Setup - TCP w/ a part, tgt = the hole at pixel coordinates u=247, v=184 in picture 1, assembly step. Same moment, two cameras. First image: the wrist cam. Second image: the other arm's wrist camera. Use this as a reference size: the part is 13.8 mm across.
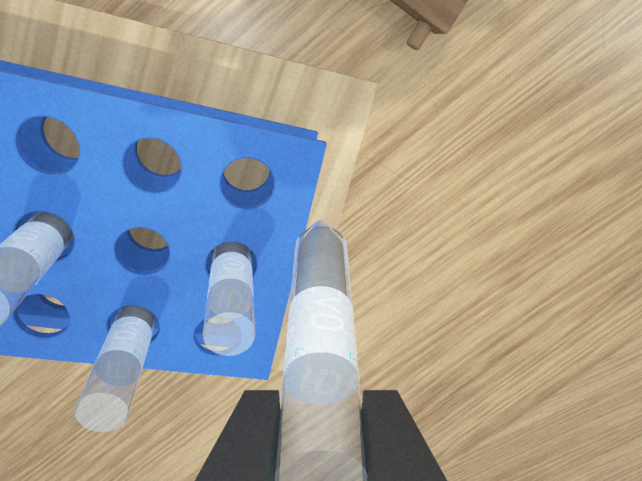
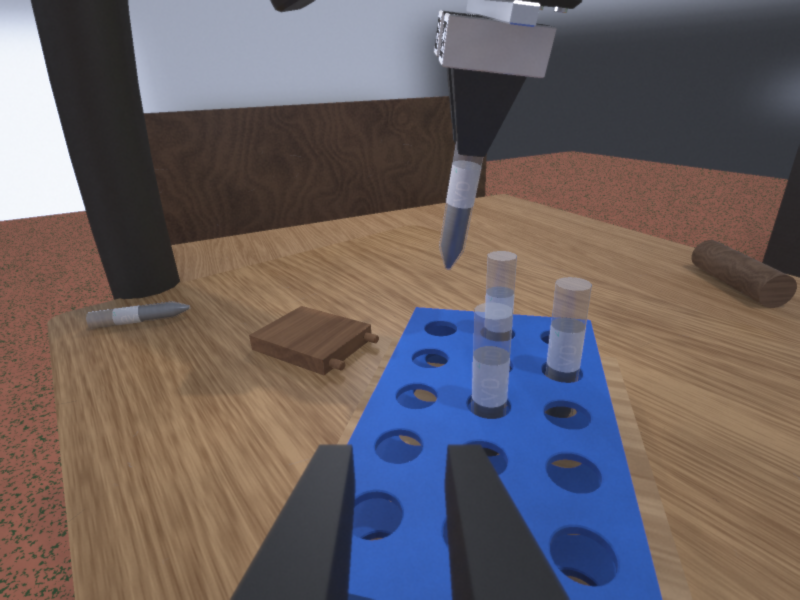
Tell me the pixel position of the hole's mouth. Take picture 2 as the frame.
[440, 327]
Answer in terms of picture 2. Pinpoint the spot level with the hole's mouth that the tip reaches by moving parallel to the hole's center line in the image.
[447, 310]
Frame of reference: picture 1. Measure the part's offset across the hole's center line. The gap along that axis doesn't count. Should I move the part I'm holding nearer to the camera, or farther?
I should move it nearer.
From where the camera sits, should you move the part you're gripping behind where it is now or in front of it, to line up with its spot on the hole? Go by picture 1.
In front
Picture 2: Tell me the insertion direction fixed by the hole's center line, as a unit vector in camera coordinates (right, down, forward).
[0.04, 0.91, 0.42]
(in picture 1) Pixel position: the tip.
[321, 225]
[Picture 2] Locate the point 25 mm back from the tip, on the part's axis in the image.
[455, 226]
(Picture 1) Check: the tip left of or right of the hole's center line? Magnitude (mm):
19 mm right
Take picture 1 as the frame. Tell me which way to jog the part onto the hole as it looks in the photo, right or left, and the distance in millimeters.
Left, 19 millimeters
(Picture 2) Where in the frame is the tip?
[447, 268]
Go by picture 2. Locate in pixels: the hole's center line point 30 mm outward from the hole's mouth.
[440, 275]
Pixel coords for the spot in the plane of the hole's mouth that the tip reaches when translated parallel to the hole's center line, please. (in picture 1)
[308, 197]
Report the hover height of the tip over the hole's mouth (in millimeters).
26
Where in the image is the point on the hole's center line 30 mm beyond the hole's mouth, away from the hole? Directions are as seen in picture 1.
[249, 216]
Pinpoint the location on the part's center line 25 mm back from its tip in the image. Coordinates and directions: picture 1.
[321, 276]
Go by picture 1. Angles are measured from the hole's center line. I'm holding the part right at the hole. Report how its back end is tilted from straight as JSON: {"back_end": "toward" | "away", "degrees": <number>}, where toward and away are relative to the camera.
{"back_end": "away", "degrees": 6}
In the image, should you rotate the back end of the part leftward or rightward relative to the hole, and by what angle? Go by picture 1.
Rightward, 10°
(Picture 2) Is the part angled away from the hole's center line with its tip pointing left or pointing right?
left
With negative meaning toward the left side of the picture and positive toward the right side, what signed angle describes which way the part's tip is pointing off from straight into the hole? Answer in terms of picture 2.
-9°
